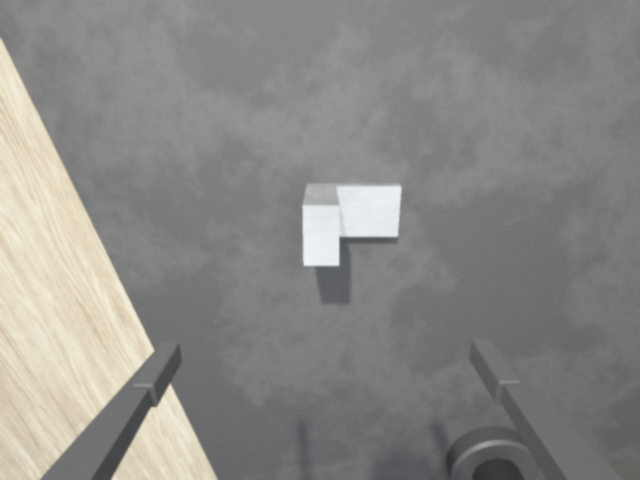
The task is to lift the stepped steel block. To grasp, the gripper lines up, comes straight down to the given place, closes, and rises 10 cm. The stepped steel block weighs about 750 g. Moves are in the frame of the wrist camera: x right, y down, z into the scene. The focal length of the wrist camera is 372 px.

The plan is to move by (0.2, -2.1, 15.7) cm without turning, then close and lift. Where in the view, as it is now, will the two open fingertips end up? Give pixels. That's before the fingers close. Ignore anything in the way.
(263, 259) and (387, 257)

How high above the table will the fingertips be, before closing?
4.6 cm

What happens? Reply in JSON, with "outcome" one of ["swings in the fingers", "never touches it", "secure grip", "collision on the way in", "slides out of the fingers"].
{"outcome": "never touches it"}

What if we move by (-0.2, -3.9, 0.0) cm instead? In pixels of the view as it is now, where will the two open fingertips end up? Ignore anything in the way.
(175, 229) and (463, 225)

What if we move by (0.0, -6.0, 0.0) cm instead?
(181, 161) and (469, 157)
